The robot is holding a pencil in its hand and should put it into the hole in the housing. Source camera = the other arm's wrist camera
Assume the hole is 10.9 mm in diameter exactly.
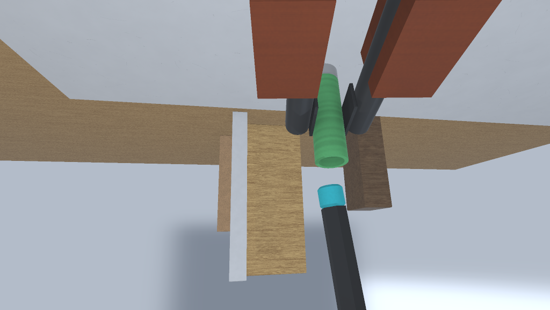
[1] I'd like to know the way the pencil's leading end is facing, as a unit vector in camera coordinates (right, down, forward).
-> [-0.11, -0.94, 0.33]

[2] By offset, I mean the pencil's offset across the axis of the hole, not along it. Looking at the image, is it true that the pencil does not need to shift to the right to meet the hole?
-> No

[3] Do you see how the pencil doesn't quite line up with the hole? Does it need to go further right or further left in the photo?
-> It needs to go further right.

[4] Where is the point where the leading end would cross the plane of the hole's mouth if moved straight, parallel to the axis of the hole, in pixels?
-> (327, 163)

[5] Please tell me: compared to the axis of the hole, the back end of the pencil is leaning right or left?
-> Right

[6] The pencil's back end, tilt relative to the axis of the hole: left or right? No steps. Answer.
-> Right

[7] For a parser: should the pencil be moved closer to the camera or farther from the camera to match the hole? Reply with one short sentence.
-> It should be moved closer to the camera.

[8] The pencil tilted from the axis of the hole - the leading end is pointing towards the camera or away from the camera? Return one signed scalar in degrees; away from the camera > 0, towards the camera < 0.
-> -7

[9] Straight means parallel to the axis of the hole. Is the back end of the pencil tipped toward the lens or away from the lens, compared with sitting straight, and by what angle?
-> Away from the lens, 7°

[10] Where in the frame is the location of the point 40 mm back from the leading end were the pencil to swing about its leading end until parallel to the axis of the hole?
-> (339, 293)

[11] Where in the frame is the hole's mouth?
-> (331, 161)

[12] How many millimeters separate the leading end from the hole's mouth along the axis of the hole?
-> 10 mm

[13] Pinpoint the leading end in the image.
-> (329, 186)

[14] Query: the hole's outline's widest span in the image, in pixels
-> 26 px

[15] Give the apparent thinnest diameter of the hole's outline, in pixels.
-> 10 px
